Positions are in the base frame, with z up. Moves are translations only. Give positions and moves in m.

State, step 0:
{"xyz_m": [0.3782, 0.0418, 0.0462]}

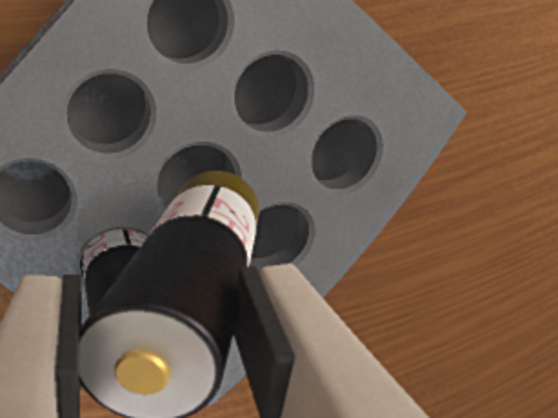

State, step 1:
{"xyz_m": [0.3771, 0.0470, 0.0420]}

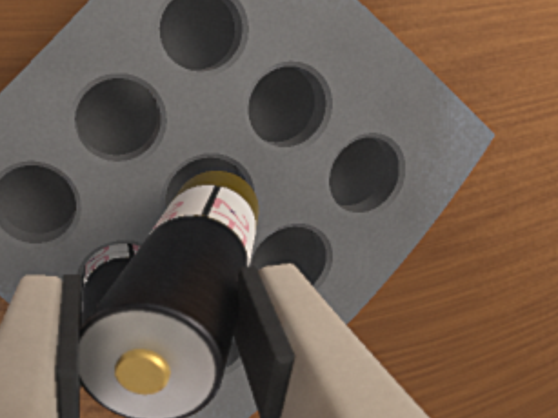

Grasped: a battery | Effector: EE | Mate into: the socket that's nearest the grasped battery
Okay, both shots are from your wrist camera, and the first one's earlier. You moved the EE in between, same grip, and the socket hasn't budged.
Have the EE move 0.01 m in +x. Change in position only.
[0.0100, 0.0000, 0.0000]
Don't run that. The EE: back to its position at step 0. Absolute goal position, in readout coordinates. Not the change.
[0.3782, 0.0418, 0.0462]
